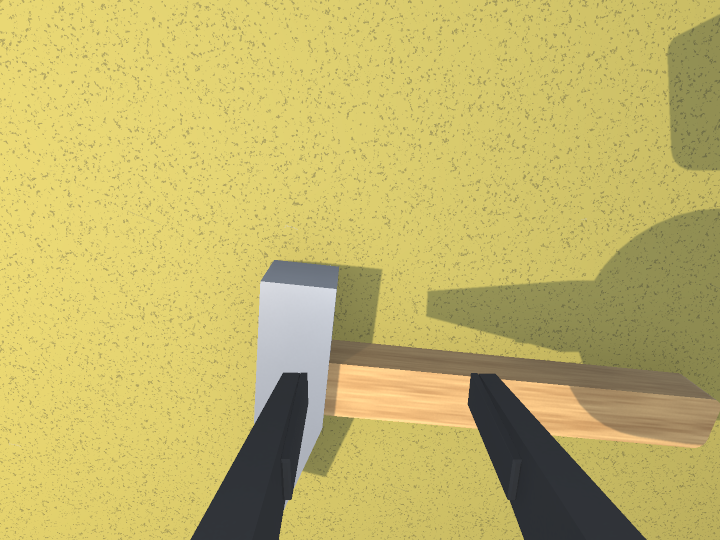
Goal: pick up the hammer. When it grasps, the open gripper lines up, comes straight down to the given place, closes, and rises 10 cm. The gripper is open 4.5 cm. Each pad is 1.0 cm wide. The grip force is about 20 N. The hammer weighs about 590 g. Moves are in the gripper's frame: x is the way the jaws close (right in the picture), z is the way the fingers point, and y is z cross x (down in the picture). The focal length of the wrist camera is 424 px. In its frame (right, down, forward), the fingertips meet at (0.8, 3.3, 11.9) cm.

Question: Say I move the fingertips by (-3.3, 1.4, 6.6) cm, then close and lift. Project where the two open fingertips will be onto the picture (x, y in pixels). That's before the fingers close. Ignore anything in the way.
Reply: (249, 329) and (352, 329)

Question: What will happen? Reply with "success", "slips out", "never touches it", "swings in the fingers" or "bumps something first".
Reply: success
